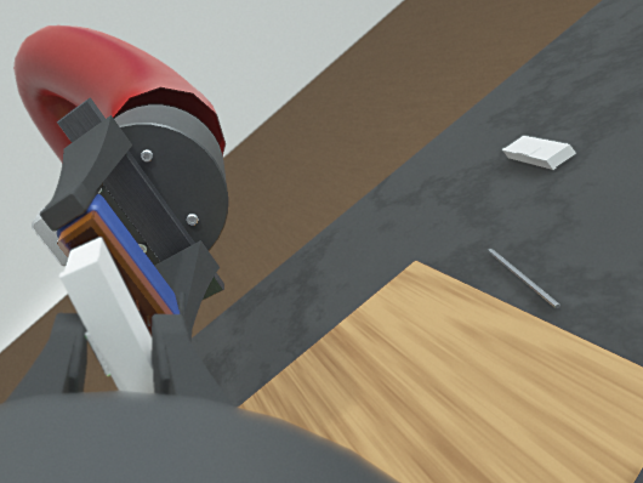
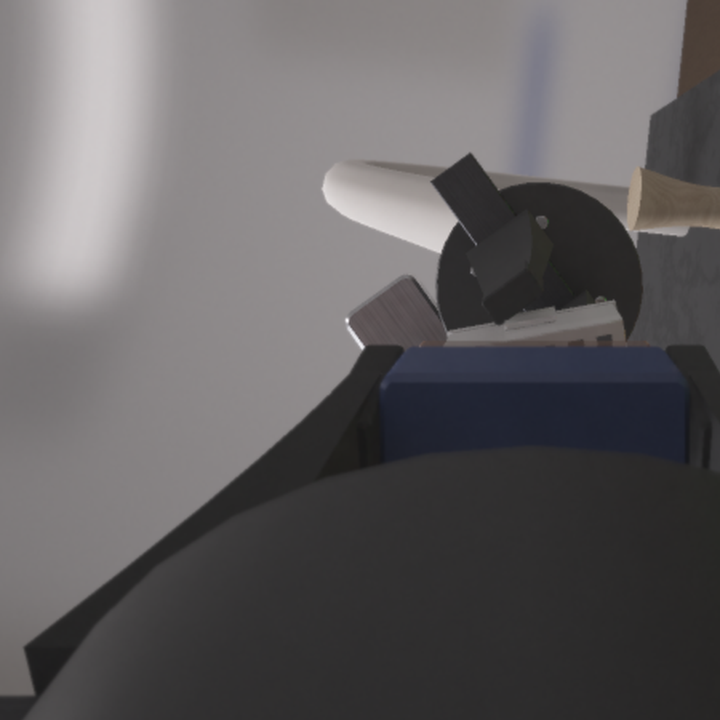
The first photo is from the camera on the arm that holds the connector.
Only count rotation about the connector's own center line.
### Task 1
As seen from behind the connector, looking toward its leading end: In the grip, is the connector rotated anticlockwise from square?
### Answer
yes
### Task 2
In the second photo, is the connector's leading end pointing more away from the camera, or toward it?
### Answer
toward
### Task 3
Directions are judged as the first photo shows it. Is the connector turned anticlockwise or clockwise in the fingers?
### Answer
anticlockwise
